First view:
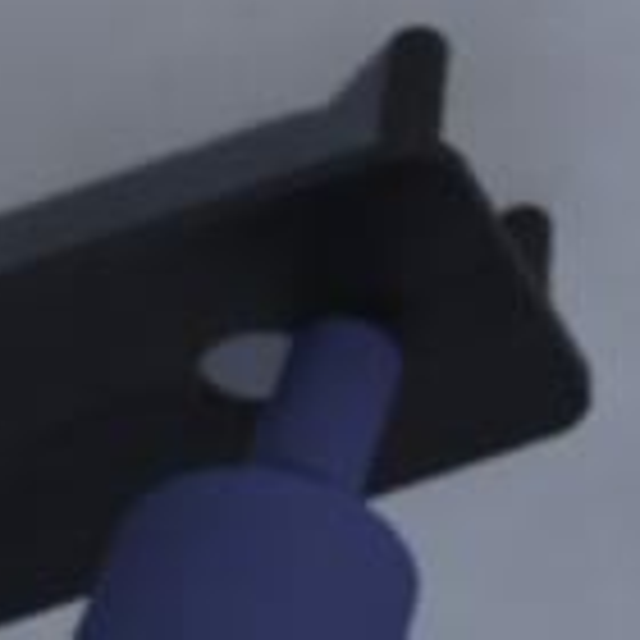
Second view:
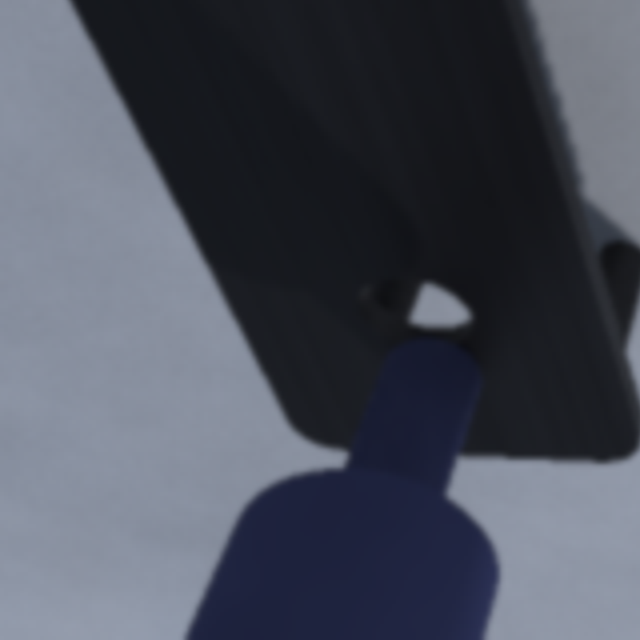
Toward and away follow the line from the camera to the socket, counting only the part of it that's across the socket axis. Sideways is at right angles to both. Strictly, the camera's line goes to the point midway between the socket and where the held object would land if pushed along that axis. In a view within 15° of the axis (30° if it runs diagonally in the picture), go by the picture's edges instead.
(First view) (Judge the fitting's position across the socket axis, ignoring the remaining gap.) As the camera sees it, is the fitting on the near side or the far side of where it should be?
the near side
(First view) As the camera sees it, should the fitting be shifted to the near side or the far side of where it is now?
the far side
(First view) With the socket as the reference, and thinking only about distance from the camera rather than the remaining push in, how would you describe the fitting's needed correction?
Further from the camera
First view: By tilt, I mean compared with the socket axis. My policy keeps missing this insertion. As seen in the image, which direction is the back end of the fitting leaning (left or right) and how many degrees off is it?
Left, 10.1 degrees
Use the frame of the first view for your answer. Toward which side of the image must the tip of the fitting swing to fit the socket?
Left
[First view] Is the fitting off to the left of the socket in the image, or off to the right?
It's off to the right.
